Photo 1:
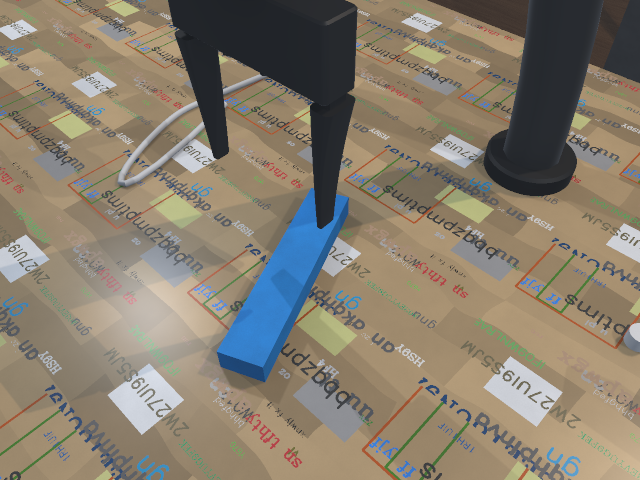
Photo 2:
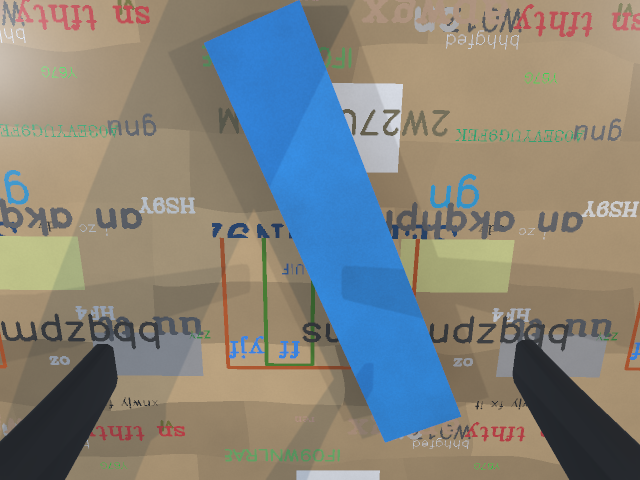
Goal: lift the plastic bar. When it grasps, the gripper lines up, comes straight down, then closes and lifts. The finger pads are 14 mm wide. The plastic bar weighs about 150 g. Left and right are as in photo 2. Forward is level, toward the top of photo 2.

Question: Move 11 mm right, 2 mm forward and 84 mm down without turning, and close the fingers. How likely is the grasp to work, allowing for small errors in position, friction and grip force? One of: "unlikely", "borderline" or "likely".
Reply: borderline

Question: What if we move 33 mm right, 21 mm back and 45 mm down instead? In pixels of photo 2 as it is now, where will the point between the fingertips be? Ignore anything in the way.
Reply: (405, 344)

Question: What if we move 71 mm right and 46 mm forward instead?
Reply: (604, 197)

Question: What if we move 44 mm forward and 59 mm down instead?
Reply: (314, 162)

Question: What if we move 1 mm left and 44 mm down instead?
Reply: (312, 294)
